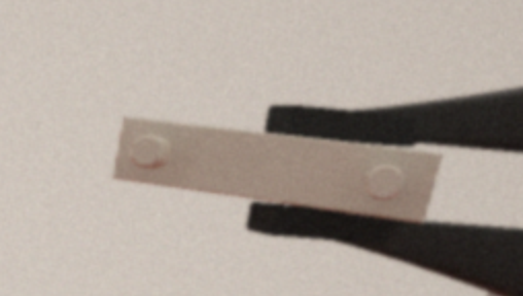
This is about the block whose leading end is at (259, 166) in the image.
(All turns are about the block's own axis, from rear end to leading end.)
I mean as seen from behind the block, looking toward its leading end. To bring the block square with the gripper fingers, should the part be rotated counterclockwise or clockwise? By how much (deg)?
Clockwise, 2°
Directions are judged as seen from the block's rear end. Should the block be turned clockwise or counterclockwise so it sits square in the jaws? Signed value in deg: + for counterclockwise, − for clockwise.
-2
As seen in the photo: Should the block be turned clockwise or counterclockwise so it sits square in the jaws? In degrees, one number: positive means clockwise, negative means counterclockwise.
-2
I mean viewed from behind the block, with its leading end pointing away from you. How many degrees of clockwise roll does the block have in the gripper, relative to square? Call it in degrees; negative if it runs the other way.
-2
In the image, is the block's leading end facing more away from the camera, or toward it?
Toward
